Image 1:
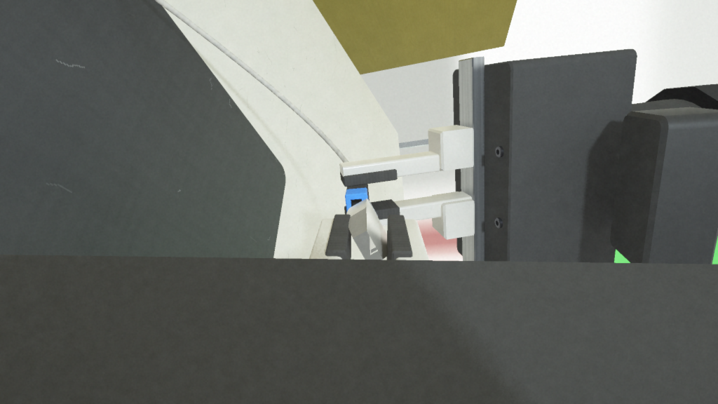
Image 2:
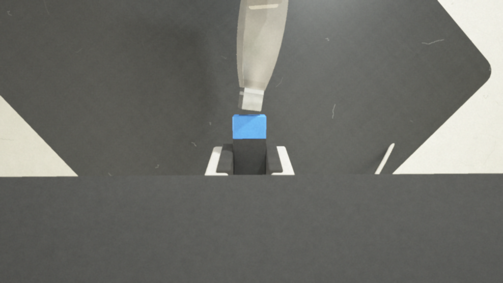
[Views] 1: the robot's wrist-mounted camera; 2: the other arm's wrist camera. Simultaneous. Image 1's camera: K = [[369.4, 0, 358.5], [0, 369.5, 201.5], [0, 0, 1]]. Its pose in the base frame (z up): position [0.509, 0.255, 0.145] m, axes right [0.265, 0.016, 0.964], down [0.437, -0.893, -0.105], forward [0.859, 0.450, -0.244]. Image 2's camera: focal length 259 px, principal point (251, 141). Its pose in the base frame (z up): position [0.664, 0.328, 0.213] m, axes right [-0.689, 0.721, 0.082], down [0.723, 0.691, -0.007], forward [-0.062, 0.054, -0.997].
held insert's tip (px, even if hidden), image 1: (368, 209)
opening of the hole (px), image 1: (357, 208)
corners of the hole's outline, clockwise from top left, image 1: (350, 199), (361, 198), (363, 217), (352, 218)
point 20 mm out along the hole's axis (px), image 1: (355, 225)
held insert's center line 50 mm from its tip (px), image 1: (368, 238)
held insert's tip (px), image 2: (249, 109)
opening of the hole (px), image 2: (249, 115)
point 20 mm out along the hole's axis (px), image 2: (249, 65)
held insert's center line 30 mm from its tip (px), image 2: (260, 30)
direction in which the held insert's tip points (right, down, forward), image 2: [-0.14, 0.97, 0.18]
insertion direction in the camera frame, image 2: [0.00, 0.99, 0.17]
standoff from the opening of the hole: 2.5 mm
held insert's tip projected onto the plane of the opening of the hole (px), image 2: (249, 115)
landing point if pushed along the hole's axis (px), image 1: (368, 207)
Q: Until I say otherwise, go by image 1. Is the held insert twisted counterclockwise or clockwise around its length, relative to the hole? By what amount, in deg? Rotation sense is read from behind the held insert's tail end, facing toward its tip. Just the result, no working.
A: counterclockwise, 24 degrees
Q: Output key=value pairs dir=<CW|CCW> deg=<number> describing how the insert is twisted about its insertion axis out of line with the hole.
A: dir=CCW deg=24
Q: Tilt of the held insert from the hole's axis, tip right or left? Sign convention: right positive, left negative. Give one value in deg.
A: 0
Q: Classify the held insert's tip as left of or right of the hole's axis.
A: right
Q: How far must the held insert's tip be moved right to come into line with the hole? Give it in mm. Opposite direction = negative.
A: -5.0
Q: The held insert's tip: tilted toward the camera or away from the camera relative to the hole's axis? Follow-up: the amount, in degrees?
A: away, 9 degrees
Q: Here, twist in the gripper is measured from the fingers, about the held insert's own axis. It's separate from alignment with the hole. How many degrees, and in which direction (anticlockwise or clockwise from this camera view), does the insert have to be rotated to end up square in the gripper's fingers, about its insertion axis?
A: 30°, clockwise
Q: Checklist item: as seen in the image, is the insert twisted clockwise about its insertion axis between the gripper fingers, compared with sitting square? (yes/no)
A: No
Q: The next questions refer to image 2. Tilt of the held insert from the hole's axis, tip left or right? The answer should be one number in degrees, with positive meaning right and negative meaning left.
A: -8
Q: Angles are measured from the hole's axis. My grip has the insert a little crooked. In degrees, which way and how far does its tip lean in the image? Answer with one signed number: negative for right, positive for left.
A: 8°
